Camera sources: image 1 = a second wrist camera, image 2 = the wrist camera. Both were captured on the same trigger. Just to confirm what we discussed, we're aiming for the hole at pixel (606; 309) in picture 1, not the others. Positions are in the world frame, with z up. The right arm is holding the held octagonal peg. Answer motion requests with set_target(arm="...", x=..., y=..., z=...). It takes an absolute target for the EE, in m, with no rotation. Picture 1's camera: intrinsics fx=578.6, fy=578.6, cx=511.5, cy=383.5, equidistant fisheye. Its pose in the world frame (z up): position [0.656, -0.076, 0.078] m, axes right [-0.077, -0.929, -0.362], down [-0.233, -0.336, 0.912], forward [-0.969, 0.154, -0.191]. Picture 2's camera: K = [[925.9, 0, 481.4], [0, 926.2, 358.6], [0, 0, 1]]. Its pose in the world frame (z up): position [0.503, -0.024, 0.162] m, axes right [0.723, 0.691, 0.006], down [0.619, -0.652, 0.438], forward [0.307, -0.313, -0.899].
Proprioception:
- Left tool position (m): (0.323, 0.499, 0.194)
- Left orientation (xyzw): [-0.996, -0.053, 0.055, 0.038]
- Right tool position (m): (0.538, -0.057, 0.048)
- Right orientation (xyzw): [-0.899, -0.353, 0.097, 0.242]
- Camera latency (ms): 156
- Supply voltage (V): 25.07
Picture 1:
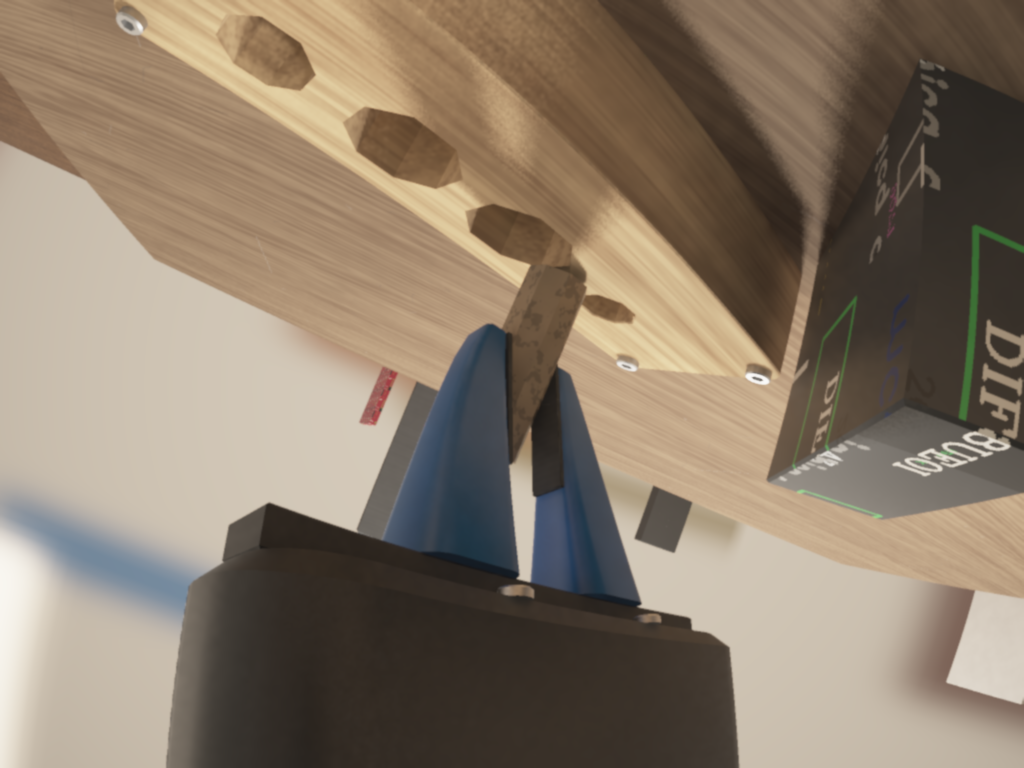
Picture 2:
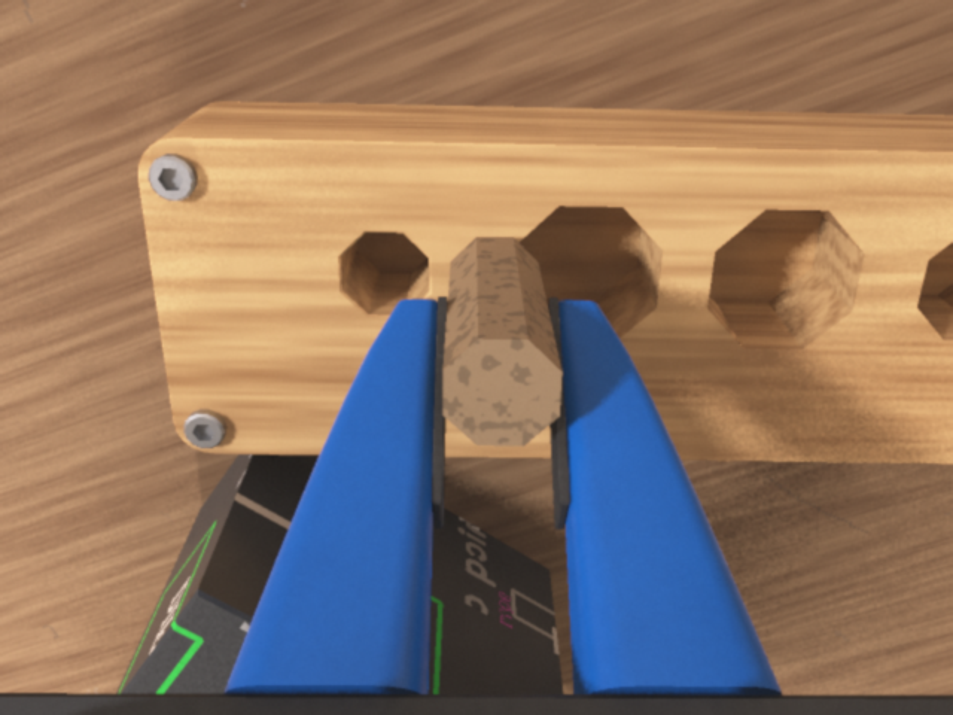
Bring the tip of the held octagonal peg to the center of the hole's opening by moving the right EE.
set_target(arm="right", x=0.526, y=-0.069, z=0.046)
